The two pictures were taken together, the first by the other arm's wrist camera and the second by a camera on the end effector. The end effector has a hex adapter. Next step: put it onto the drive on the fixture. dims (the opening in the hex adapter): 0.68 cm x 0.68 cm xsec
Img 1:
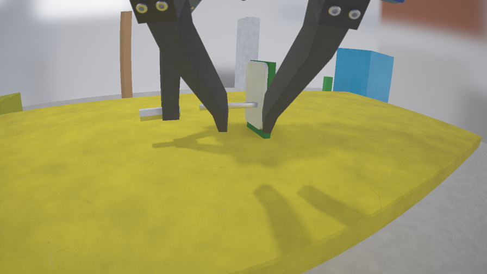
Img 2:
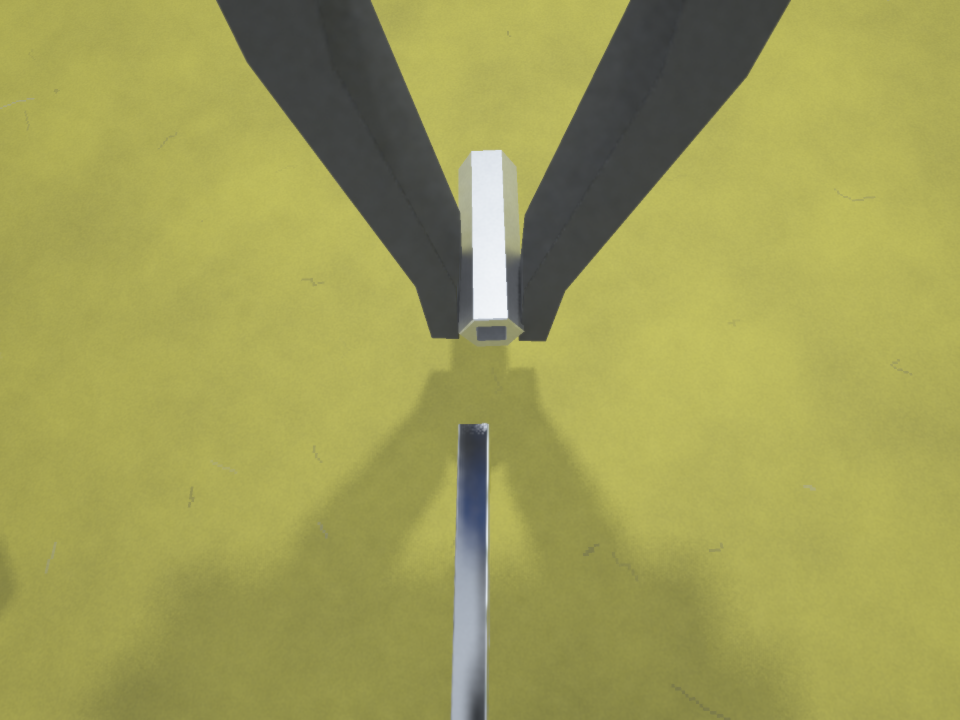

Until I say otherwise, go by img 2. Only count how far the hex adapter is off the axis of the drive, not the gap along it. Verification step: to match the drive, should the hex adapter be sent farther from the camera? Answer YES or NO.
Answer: NO

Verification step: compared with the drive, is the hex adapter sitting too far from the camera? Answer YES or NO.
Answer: YES

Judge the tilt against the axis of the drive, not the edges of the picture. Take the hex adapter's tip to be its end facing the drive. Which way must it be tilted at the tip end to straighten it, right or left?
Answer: left

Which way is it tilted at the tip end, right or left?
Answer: right

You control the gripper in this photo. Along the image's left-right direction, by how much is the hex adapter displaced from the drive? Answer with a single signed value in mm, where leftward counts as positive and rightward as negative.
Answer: -3 mm

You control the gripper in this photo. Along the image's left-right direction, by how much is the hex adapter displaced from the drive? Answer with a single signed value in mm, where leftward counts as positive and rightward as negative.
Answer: -3 mm

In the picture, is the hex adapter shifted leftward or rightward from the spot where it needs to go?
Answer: It's shifted rightward.
